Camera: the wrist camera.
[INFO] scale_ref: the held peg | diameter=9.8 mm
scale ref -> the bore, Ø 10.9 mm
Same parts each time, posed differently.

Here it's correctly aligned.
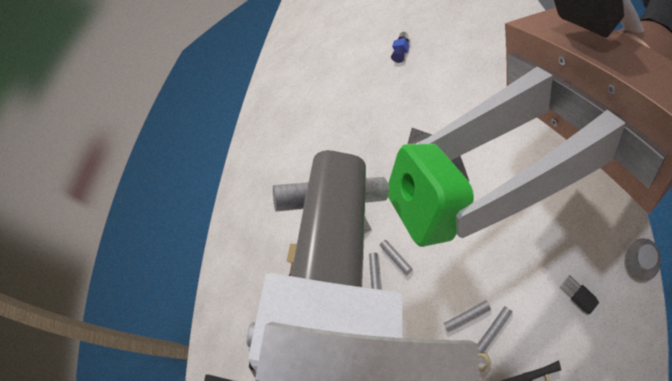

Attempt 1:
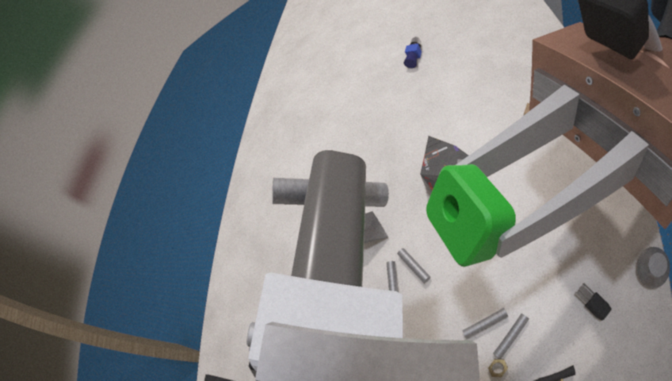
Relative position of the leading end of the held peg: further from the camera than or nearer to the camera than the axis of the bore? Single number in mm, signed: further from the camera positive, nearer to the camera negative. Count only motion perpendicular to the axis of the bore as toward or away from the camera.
5

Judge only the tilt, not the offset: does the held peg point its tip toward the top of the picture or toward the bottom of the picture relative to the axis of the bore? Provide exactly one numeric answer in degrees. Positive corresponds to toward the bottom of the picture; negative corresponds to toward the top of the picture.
7.0

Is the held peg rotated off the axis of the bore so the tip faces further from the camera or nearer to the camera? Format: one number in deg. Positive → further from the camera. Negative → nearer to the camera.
-3.0

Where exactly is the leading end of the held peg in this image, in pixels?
[383, 194]

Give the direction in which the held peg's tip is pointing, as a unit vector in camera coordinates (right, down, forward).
[0.97, 0.04, 0.24]

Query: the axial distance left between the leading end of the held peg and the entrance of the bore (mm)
28 mm
